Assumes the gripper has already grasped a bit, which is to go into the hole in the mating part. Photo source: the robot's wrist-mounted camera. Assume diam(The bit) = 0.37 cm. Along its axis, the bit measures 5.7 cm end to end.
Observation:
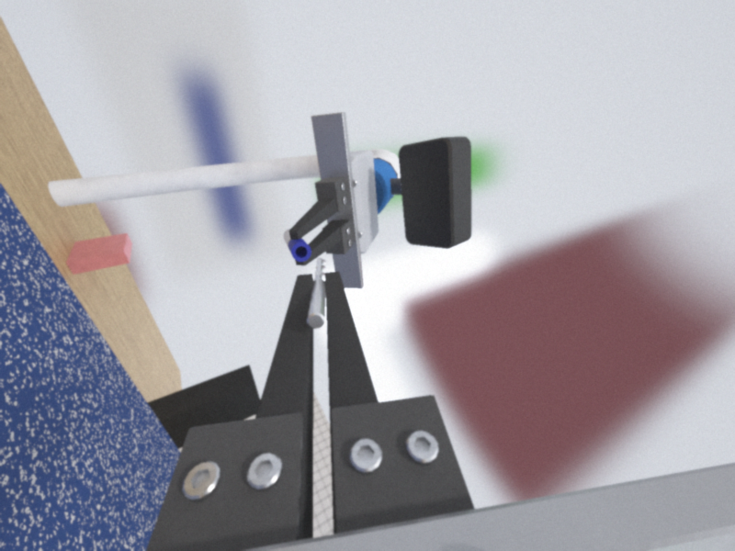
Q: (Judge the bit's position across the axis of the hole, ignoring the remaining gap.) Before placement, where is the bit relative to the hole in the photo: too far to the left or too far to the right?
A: It's too far to the right.
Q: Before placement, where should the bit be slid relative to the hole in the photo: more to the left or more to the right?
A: It should be slid more to the left.
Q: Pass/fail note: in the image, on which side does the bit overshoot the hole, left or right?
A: Right
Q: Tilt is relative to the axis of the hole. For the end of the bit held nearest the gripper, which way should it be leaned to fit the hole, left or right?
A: right
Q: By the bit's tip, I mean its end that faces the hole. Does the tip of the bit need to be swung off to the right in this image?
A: No.
